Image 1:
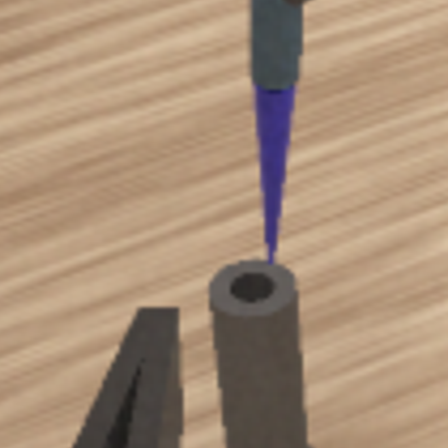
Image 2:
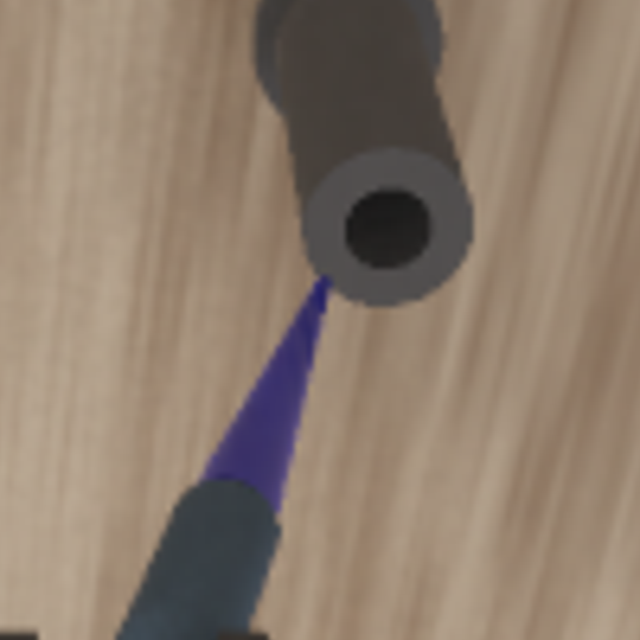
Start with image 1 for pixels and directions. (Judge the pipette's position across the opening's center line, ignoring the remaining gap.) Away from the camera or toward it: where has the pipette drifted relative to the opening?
Toward it
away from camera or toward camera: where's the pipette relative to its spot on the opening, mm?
toward camera, 5 mm
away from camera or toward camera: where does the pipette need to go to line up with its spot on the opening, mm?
away from camera, 5 mm
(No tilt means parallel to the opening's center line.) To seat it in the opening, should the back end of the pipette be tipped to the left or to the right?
left
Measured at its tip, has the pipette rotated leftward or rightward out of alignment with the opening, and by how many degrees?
Leftward, 3°
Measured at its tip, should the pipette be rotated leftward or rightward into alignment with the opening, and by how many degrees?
Rightward, 3°
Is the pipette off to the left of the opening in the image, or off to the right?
It's off to the right.
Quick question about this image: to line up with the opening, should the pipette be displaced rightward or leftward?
It should be displaced leftward.
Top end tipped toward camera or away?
toward
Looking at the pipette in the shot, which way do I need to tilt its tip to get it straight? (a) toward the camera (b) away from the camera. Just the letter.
a
